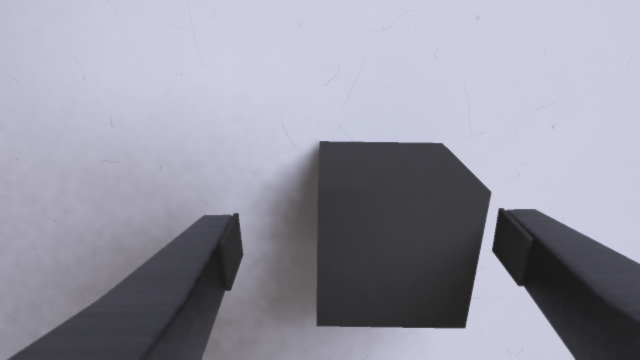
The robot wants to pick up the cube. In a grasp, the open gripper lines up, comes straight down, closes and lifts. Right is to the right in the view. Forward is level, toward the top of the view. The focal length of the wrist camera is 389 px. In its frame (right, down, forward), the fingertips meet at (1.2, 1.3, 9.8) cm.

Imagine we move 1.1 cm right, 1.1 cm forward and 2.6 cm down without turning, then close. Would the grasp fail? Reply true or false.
false
